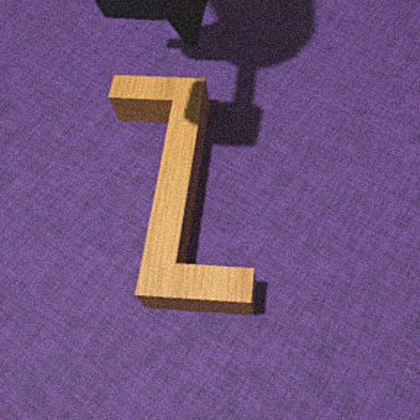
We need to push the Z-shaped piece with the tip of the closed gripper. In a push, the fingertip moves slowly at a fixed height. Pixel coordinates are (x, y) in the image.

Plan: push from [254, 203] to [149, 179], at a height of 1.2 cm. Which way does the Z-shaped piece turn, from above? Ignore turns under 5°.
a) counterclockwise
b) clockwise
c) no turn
c

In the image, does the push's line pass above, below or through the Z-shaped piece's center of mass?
Through it

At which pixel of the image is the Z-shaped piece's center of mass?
[177, 185]

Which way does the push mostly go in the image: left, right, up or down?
left
